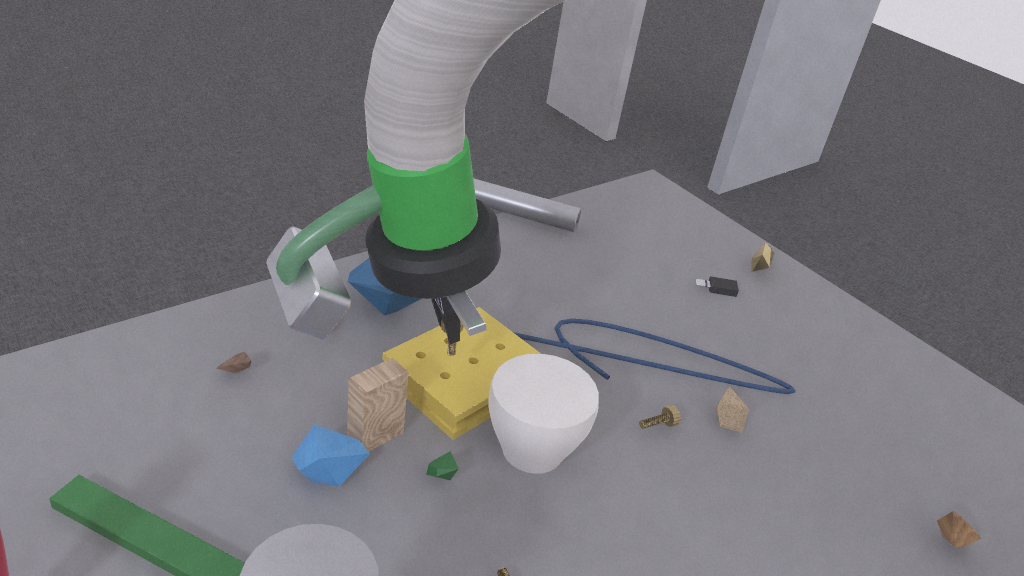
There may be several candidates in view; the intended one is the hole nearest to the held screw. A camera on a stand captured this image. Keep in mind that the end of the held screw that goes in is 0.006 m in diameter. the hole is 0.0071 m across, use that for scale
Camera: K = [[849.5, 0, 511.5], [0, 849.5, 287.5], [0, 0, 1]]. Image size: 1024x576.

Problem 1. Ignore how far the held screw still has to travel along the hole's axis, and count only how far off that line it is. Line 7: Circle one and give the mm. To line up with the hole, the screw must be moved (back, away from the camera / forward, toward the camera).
Back, away from the camera, 3.1 mm
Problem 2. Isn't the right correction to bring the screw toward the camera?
No
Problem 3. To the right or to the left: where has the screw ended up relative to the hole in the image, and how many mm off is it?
To the right, 2.4 mm
